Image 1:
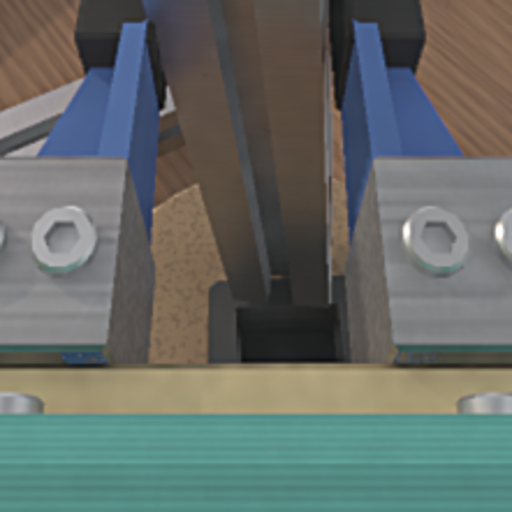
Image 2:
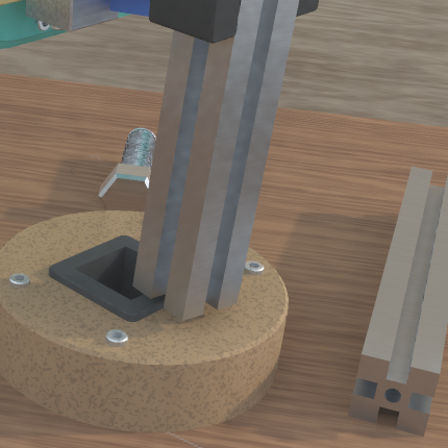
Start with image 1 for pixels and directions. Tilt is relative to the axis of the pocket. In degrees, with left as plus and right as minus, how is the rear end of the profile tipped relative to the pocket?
+3°
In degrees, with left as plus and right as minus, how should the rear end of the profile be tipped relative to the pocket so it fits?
-3°
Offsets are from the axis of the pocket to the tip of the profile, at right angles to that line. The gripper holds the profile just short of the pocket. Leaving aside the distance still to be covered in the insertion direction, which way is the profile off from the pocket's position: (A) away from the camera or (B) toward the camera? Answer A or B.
A
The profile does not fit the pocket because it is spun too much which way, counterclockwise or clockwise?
clockwise
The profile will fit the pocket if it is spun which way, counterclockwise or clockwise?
counterclockwise
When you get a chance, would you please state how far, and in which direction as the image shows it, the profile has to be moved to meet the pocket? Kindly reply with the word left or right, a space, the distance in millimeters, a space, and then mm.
right 1 mm
